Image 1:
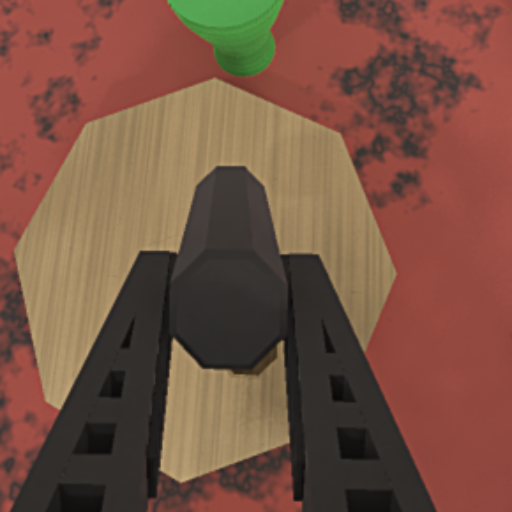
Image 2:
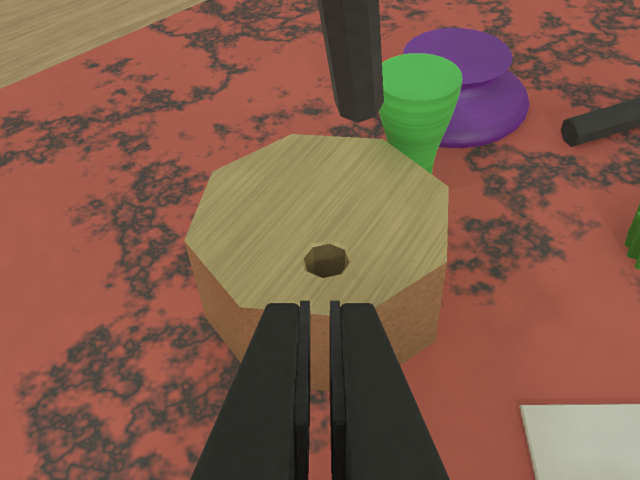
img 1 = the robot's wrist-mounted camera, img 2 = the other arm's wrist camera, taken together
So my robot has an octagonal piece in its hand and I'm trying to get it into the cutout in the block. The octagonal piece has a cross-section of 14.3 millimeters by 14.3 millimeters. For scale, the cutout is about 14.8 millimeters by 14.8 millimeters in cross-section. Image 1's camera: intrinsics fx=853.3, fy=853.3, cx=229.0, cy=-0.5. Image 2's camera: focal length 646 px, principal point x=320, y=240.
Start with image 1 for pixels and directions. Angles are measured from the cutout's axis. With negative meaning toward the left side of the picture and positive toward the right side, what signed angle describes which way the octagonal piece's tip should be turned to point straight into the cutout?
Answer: +6°

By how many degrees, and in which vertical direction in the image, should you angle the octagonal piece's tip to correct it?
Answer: 21° down

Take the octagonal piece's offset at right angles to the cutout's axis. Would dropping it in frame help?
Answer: Yes

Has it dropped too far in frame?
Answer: No

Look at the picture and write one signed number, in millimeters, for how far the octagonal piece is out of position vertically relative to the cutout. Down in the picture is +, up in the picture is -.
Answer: -25.3 mm

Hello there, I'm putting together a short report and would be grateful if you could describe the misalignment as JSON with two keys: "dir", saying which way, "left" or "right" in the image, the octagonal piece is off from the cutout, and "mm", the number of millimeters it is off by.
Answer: {"dir": "right", "mm": 1.0}

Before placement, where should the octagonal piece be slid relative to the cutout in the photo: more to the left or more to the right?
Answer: It should be slid more to the left.
